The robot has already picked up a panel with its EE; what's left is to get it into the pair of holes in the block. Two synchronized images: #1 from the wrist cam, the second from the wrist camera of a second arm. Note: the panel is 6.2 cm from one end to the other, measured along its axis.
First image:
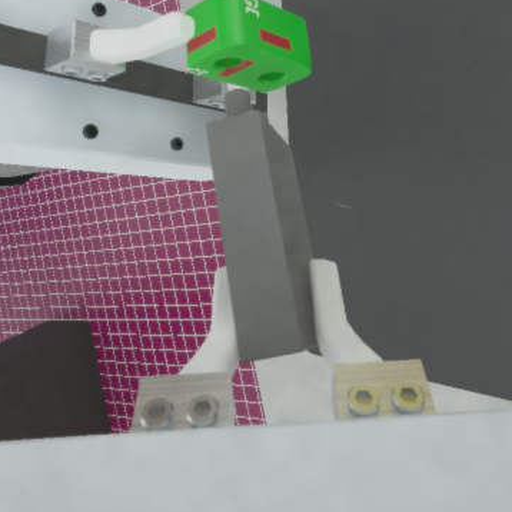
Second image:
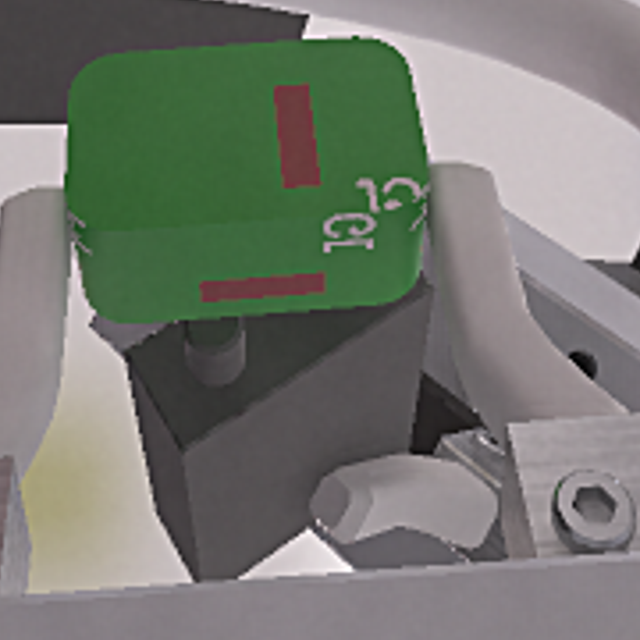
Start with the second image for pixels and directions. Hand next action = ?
Tilt the panel's back end 5.6 deg toward the viewer, pivoting on its tip. Roll it 28.4 deg anticlockwise, as seen from its back end. Move the panel 3.2 mm to the left. Then guide it straight in.
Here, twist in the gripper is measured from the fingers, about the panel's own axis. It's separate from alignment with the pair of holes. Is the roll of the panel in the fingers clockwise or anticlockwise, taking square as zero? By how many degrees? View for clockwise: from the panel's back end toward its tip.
14.4 deg anticlockwise
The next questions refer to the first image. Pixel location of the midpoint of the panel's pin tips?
(246, 104)
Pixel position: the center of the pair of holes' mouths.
(251, 71)
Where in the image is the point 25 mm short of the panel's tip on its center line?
(262, 194)
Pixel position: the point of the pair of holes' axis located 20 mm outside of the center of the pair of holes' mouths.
(258, 140)
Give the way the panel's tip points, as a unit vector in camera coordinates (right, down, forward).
[-0.18, -0.92, 0.36]
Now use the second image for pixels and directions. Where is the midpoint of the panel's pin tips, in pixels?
(280, 280)
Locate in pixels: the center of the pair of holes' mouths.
(248, 226)
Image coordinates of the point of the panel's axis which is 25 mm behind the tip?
(281, 376)
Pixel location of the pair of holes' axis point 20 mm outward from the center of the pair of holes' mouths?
(253, 329)
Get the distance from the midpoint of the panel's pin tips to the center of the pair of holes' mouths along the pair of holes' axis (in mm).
10.3
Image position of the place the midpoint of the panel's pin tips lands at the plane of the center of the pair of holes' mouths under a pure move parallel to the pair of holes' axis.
(279, 224)
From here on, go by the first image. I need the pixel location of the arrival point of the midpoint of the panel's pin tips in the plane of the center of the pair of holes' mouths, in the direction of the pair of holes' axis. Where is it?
(243, 69)
